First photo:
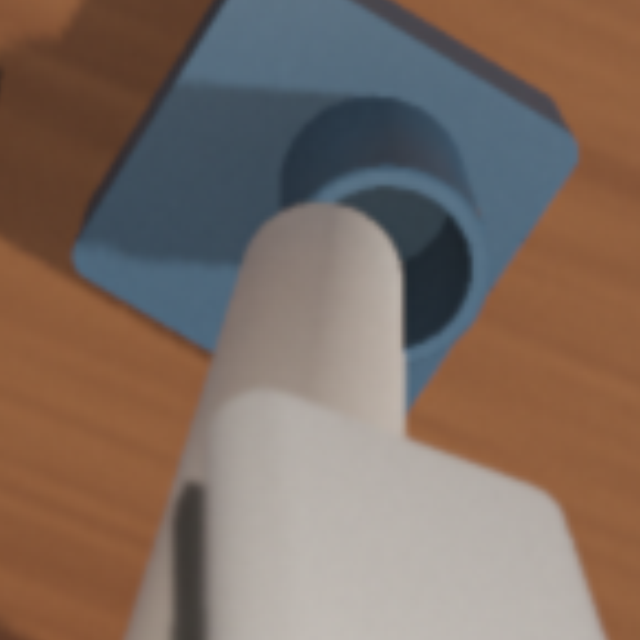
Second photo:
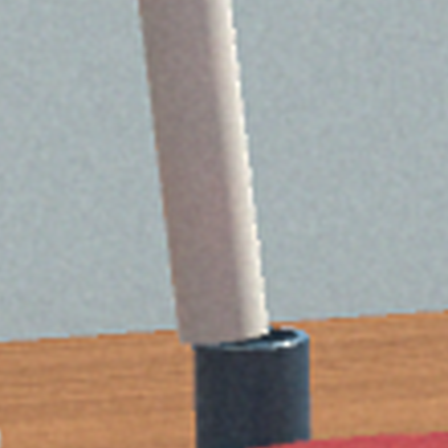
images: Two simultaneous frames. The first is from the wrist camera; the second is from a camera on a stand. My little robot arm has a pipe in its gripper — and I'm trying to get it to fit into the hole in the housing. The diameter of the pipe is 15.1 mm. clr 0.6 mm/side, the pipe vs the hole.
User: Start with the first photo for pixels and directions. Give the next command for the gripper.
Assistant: Tilt the pipe's rear end 2 degrees to the right and 5 degrees away from the viewer, pivoting on its tip. Shift the pipe 6.1 mm to the right. Then slide it straight in.
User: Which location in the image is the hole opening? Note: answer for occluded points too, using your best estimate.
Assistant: (385, 269)
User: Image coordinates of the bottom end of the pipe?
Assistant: (320, 281)
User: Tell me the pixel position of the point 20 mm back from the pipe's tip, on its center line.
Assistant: (313, 332)
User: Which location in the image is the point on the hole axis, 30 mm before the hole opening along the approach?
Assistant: (402, 378)
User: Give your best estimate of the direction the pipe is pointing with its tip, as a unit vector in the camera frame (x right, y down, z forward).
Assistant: [0.11, -0.17, 0.98]
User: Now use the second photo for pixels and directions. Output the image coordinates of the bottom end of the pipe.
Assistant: (223, 336)
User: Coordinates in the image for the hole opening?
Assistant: (250, 336)
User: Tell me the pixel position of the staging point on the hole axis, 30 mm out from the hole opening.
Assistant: (245, 159)
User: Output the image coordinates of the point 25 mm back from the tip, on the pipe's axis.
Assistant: (205, 188)
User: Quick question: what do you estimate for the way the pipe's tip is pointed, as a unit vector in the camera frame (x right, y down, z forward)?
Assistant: [0.14, 0.96, 0.23]
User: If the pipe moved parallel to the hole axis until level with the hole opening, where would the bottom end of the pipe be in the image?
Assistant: (223, 341)
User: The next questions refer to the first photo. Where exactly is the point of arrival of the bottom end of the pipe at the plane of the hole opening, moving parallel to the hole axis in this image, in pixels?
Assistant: (320, 279)
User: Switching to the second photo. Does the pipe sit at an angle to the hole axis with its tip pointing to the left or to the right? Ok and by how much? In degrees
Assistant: 5 degrees right
